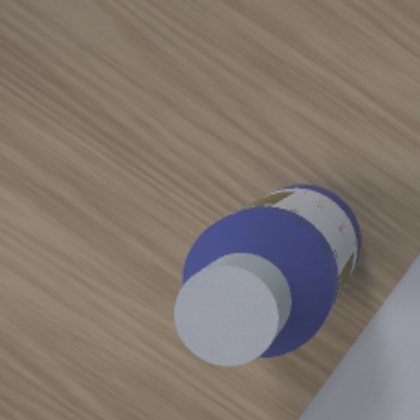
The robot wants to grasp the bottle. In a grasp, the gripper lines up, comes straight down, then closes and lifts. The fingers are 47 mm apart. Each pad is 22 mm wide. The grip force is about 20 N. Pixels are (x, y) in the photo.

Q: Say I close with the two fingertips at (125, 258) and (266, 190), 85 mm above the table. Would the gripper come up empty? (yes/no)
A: yes
